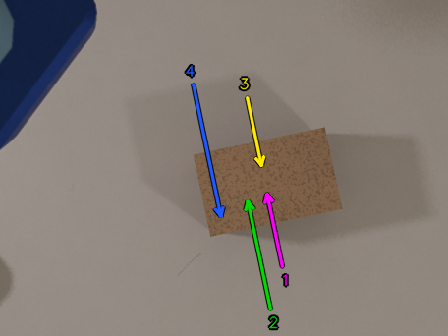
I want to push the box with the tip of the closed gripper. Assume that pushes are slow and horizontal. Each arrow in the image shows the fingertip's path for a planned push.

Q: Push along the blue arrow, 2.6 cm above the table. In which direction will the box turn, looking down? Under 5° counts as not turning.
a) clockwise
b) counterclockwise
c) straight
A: b

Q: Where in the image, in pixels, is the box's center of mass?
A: [265, 182]

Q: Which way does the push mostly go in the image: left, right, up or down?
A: down
